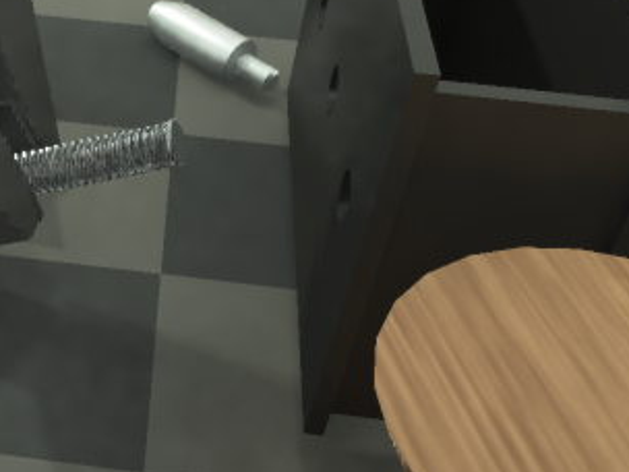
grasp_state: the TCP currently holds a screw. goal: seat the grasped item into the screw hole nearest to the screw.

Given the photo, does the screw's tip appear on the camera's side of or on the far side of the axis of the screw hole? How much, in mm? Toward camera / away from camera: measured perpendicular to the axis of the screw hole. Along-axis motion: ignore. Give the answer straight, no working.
7.7 mm to the far side
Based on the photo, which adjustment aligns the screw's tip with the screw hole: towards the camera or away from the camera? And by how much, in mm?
7.7 mm towards
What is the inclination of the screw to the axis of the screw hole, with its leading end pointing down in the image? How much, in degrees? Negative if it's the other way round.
-17
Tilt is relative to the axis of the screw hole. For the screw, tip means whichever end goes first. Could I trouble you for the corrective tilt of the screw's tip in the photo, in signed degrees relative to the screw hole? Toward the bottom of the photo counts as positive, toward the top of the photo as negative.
+17°
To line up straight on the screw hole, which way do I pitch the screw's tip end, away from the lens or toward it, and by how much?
Away from the lens, 22°
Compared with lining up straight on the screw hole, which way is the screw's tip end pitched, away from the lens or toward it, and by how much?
Toward the lens, 22°
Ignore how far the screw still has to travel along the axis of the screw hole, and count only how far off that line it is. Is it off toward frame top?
Yes
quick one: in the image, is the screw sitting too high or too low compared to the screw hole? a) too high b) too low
a
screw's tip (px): (178, 142)
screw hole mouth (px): (344, 198)
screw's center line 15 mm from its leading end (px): (95, 159)
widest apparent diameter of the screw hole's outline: 59 px
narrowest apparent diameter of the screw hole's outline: 11 px
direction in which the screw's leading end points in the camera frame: [0.88, -0.14, -0.46]
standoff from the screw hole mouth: 26.2 mm
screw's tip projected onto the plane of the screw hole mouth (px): (340, 160)
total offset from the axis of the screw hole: 9.6 mm
